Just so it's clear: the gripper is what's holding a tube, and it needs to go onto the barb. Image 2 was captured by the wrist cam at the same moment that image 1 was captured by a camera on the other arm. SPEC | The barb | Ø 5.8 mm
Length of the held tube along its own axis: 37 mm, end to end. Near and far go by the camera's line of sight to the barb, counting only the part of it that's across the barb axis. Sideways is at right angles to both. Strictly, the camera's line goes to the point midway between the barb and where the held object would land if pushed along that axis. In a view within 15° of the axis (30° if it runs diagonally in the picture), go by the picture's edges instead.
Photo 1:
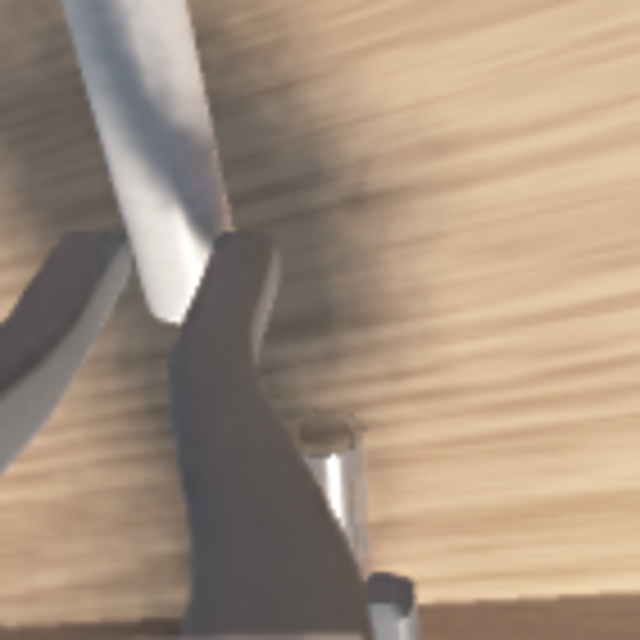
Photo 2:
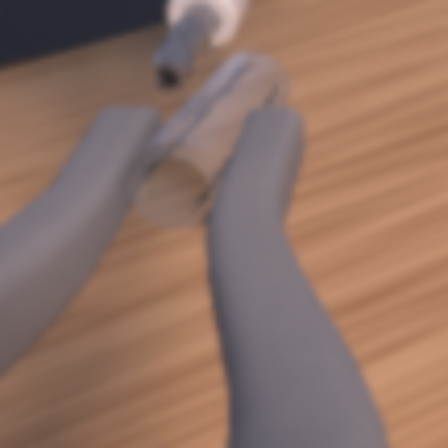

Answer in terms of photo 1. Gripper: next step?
Swing the tube's rear end 5 degrees right and 9 degrees away from the camera, pivoting on its leading end. Move the tube 11 mm left and 4 mm away from the camera. Then slide it straight on.

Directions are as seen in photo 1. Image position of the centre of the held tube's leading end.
(324, 430)

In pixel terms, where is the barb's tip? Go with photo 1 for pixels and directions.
(227, 422)

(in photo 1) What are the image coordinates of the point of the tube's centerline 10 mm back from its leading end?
(328, 493)

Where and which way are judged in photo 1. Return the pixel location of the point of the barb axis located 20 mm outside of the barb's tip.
(252, 524)

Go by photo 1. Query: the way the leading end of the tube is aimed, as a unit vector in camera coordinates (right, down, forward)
[0.05, -0.87, -0.50]

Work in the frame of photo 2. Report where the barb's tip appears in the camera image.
(166, 78)

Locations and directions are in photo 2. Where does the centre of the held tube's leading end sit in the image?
(254, 86)

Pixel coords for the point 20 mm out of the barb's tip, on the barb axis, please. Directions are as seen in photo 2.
(123, 153)

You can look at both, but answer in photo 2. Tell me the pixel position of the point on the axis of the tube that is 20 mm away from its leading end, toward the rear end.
(217, 133)

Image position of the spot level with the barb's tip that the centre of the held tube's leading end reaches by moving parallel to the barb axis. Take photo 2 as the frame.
(256, 82)

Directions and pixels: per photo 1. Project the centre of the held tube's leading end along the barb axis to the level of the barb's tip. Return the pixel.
(323, 425)

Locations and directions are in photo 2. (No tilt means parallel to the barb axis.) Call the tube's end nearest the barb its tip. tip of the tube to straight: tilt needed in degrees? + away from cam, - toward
-8°

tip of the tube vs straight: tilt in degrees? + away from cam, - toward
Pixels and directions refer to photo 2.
+8°

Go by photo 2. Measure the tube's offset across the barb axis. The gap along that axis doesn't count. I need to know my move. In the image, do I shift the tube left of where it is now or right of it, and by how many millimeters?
Left of it, 10 mm

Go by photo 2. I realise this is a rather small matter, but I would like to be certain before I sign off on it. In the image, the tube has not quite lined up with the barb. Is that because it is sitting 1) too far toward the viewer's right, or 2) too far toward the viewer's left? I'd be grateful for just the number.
1
